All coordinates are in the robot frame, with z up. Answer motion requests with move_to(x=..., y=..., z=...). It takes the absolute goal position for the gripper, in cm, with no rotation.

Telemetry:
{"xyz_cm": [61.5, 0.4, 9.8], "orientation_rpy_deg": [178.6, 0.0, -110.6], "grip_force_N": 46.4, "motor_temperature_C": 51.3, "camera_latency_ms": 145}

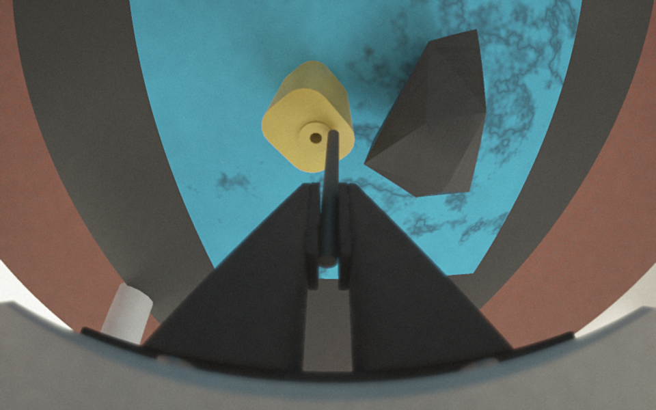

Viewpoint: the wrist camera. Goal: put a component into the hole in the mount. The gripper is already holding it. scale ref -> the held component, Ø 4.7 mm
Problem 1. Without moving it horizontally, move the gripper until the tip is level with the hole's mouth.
move_to(x=61.5, y=0.4, z=9.6)

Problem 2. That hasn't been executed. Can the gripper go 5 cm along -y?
move_to(x=61.5, y=-4.6, z=9.8)

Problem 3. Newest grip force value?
46.4 N
